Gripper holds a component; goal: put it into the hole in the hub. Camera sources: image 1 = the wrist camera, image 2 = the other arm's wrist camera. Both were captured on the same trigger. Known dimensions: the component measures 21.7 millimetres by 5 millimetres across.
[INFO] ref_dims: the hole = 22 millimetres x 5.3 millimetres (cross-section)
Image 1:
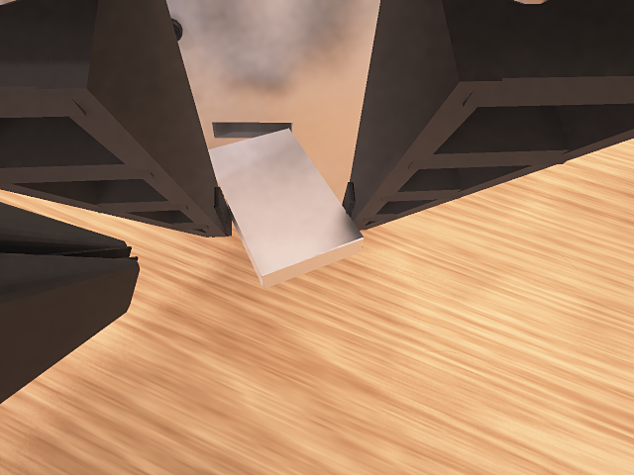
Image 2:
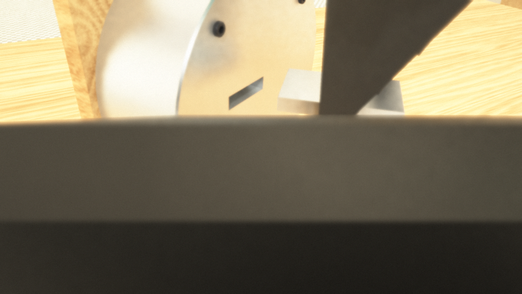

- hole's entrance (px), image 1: (253, 130)
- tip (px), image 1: (248, 146)
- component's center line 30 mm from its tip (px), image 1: (297, 233)
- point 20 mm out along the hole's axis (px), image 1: (252, 179)
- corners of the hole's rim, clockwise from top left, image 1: (211, 122), (292, 122), (292, 138), (214, 137)
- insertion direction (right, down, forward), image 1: [-0.09, -0.80, 0.59]
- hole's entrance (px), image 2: (246, 92)
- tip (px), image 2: (283, 88)
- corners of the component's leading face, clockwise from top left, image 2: (288, 68), (287, 80), (276, 110), (277, 96)
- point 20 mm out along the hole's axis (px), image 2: (295, 108)
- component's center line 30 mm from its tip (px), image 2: (374, 99)
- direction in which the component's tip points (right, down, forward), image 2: [-0.98, -0.14, 0.16]
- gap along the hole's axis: 15.1 mm
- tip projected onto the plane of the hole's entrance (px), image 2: (246, 76)
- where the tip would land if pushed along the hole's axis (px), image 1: (249, 110)
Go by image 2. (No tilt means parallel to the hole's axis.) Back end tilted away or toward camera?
away
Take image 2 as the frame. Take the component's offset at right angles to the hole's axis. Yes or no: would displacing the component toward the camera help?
No
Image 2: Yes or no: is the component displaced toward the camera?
Yes
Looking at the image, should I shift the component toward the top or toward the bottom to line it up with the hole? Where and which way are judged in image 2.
Shift it toward the bottom of the image.
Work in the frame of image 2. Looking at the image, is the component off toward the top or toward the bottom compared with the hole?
It's off toward the top of the image.
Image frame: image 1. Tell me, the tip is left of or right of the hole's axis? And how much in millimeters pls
left, 1.2 mm
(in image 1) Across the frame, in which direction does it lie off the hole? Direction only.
left
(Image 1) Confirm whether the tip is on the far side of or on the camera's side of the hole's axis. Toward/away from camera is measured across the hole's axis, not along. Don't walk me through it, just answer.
camera's side
